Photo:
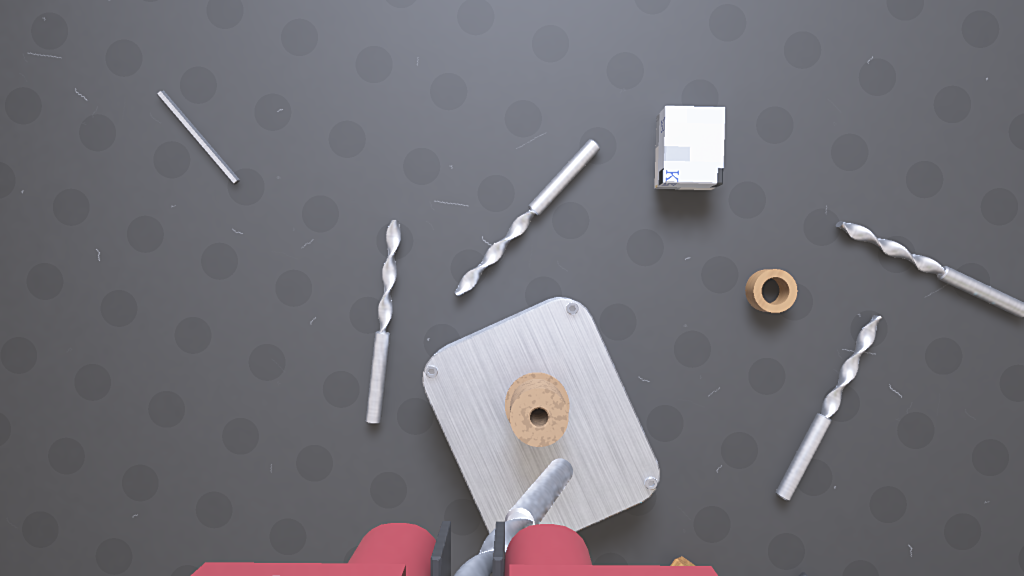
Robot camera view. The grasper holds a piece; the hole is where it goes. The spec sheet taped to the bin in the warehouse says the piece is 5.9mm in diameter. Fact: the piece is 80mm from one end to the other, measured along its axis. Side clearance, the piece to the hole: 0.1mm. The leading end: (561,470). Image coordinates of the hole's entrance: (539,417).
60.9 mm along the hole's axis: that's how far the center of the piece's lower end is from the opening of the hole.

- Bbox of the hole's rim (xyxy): [529, 408, 548, 426]
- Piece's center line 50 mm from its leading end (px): (495,554)
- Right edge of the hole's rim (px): (548,417)
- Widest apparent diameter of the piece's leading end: 20 px
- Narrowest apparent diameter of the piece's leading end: 18 px
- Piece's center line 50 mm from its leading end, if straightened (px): (582,558)
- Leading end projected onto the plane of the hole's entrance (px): (548,417)
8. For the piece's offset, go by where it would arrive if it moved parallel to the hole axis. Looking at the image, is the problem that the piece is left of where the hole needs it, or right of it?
It's right of it.
